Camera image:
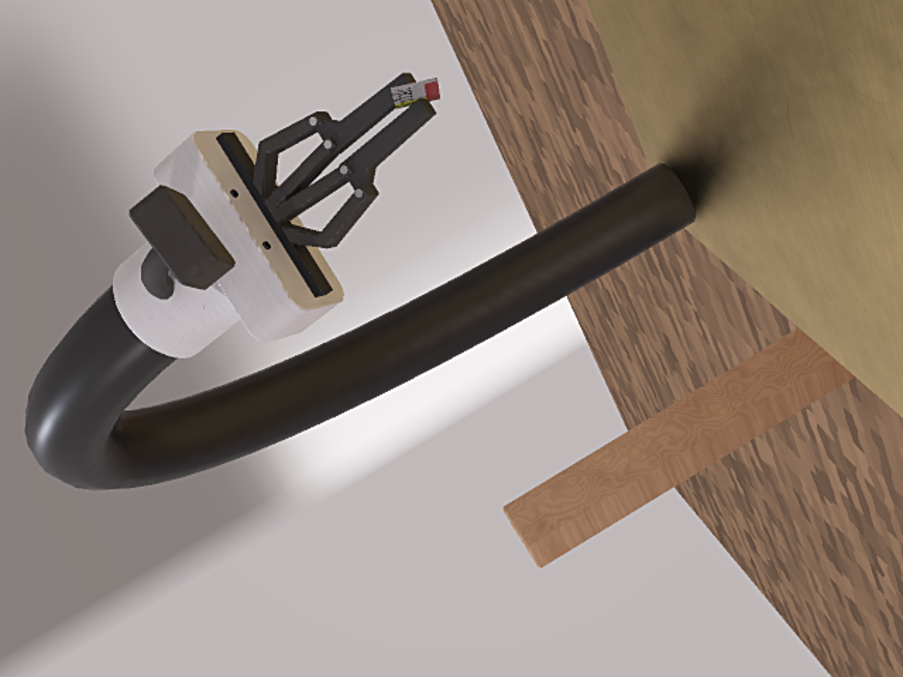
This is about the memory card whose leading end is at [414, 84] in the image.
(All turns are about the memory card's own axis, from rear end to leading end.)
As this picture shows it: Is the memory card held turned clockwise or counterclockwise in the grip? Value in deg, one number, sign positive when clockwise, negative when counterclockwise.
20
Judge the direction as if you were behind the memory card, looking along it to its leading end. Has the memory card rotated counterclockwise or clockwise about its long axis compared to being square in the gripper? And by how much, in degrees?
counterclockwise, 20°
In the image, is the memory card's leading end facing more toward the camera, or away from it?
toward
